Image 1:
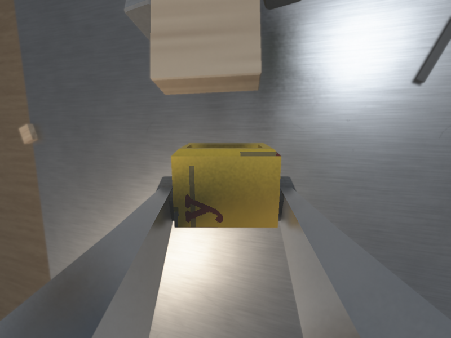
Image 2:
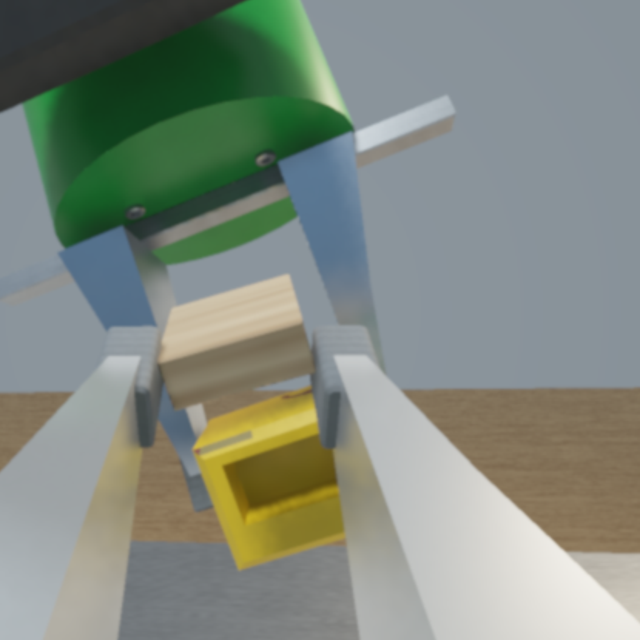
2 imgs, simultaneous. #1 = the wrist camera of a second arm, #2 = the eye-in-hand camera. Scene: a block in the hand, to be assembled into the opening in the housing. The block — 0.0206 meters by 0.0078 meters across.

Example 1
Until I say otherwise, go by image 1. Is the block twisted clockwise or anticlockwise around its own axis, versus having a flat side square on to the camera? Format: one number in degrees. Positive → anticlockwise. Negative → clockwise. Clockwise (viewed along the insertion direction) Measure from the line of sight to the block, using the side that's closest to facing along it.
-9.0
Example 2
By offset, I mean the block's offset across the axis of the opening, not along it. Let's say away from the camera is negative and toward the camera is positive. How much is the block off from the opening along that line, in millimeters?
+34.9 mm
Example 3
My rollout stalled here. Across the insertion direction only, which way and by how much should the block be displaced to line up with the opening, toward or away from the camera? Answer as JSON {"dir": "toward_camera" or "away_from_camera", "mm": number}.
{"dir": "away_from_camera", "mm": 34.9}
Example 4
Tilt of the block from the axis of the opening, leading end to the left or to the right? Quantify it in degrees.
Right, 0.4°
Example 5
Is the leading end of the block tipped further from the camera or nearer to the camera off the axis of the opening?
Nearer
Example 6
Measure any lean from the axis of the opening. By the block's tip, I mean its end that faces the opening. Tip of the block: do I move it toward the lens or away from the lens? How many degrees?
Away from the lens, 14.8°
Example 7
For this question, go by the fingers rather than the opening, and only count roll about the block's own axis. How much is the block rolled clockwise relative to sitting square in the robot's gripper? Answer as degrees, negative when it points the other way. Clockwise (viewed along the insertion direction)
-16.6
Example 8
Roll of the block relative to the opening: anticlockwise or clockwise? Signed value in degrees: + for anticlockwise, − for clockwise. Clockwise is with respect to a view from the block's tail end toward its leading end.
-4.8
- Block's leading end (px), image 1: (208, 85)
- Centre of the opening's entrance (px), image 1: (224, 146)
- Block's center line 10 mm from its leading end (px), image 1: (207, 37)
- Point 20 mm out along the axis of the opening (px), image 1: (224, 87)
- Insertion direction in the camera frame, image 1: [0.00, 0.98, 0.20]
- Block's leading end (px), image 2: (236, 311)
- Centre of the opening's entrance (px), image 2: (294, 476)
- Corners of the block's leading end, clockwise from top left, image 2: (172, 307), (288, 273), (300, 316), (186, 348)
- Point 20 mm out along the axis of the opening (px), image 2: (291, 516)
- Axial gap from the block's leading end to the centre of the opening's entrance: 0.0157 m
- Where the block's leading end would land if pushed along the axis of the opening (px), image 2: (245, 304)
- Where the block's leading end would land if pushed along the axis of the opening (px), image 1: (209, 162)
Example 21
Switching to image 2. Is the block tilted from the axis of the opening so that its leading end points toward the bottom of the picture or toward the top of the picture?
Up
